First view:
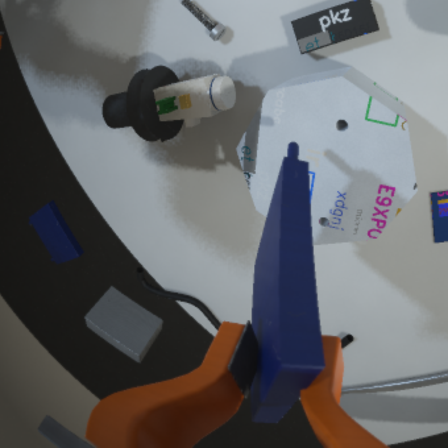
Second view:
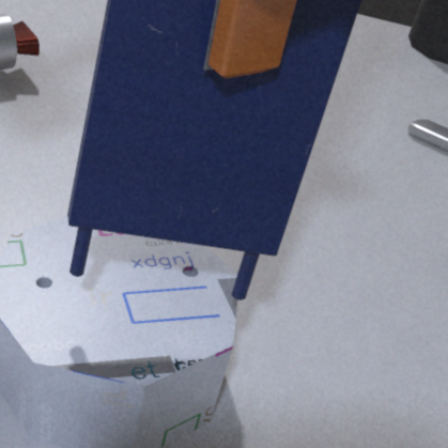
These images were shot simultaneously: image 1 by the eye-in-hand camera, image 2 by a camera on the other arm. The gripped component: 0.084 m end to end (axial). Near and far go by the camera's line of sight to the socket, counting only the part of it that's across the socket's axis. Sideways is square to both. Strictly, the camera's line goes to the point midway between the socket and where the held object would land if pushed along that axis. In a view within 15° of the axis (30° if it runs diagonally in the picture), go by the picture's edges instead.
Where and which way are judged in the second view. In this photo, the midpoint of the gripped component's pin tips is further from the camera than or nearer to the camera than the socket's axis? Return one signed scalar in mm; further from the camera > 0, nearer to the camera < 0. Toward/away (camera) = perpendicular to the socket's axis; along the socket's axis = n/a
-16.3

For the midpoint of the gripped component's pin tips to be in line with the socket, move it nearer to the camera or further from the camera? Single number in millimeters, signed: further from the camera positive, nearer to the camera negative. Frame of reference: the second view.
16.3

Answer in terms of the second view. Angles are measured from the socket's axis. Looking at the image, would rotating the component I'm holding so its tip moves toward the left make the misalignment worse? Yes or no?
Yes

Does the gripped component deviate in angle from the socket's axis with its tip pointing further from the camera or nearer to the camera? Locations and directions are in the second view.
nearer

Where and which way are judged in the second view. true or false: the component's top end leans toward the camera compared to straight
false

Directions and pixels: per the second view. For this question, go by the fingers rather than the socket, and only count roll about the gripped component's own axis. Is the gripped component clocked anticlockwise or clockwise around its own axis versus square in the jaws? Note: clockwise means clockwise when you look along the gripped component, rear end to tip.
clockwise

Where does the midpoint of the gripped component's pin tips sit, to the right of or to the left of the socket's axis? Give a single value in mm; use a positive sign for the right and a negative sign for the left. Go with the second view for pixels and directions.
12.1

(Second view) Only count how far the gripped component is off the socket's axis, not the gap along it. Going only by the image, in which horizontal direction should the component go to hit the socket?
Leftward

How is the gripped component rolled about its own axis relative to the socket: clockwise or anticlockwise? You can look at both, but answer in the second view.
clockwise
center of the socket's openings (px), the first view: (331, 177)
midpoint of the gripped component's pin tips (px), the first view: (278, 192)
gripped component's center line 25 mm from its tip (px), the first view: (276, 238)
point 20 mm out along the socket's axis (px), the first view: (323, 199)
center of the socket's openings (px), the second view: (118, 276)
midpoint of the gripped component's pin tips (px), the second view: (157, 286)
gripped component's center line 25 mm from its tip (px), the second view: (178, 204)
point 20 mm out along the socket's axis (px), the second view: (124, 226)
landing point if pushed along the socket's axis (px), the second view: (151, 317)
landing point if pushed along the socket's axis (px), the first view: (287, 179)
